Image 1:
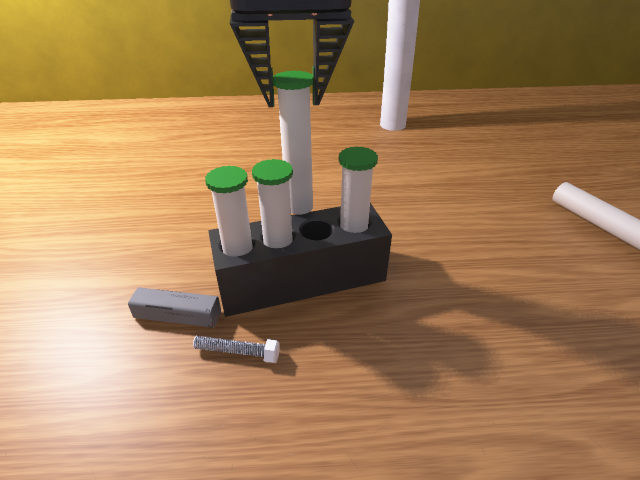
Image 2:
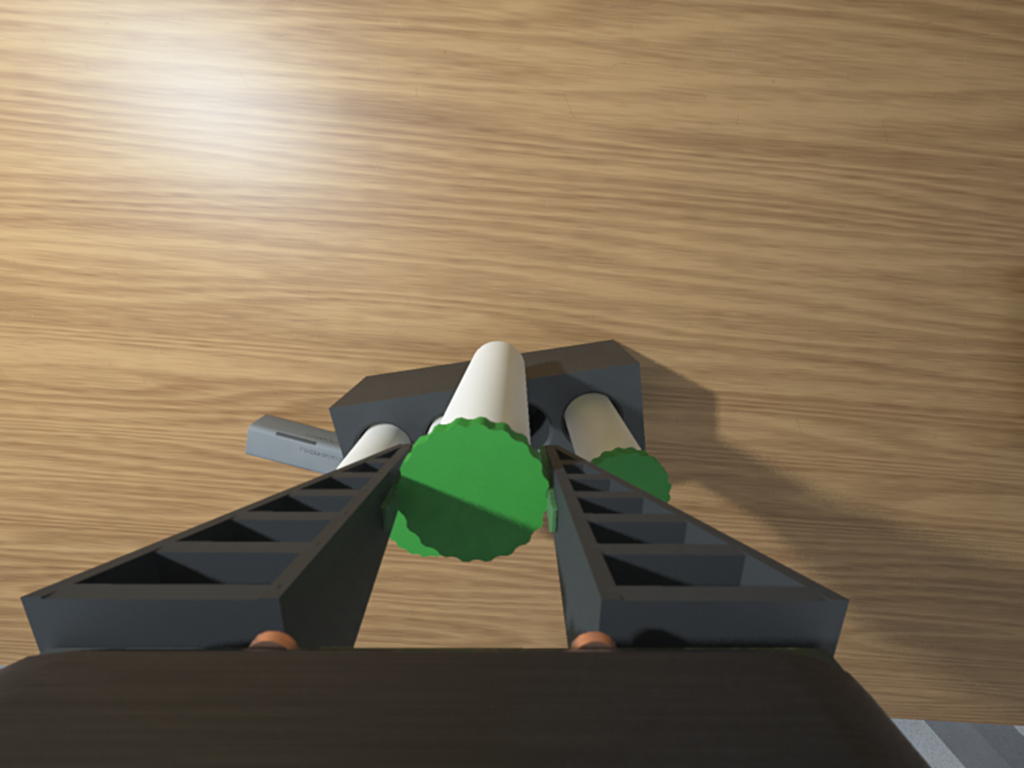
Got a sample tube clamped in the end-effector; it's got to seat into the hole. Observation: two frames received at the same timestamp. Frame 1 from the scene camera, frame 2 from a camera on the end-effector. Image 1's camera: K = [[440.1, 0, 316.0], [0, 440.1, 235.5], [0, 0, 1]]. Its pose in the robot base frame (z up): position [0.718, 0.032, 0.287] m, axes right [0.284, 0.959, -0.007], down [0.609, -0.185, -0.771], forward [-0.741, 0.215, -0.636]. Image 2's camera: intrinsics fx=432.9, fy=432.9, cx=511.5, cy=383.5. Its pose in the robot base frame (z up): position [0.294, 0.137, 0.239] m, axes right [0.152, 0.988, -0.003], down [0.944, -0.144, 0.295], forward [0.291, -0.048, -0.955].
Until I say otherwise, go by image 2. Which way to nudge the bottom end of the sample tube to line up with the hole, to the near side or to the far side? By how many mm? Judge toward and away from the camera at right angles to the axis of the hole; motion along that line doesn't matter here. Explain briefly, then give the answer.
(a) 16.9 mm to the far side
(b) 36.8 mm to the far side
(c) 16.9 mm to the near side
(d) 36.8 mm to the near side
Image 2: leading end at (498, 367), hole at (521, 431)
Image 1: leading end at (299, 207), hole at (316, 228)
Let g be the gap along the axis, d the offset away from image 2's camera, and s the offset to the right in image 2
s ≈ -13.7 mm
In image 2 it looks -34.4 mm out along the axis: 0.4 g + 0.92 d + 0.06 s = -34.4
In image 1 it looks 22.5 mm out along the axis: 0.78 g - 0.62 d + 0.07 s = 22.5
Solving: g = 0.8 mm, d = -36.8 mm
=> b
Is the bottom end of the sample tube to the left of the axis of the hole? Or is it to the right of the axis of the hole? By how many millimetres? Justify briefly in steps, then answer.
Leading end at (498, 367), hole at (521, 431)
Gap along the axis ≈ 0.7 mm
Pushed straight in, it lands at (498, 366)
Its miss has a component of 25.0 px left
Scale that way ≈ 1.83 px/mm
Offset = 25.0 / 1.83 = 13.7 mm
=> 13.7 mm left
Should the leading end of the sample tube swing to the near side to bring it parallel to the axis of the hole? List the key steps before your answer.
If it were straight, the sample tube would be seen about 15° from end-on
It's seen about 13° from end-on
Its tail end leans 15 - 13 = 2° to the near side, so its leading end points to the far side
=> Yes
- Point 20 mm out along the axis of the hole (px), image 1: (316, 212)
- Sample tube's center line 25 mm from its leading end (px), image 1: (298, 187)
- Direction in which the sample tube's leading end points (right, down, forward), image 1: [0.02, 0.80, 0.61]
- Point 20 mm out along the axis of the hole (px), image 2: (522, 446)
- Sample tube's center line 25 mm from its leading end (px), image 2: (495, 378)
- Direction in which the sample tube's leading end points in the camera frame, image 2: [0.01, -0.26, 0.97]
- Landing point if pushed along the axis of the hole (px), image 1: (299, 208)
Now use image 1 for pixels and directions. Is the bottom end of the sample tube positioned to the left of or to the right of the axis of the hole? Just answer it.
Left
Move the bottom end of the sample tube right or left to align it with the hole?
Right
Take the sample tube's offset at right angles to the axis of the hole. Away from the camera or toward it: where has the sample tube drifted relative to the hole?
Away from it
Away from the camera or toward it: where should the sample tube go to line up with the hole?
Toward it
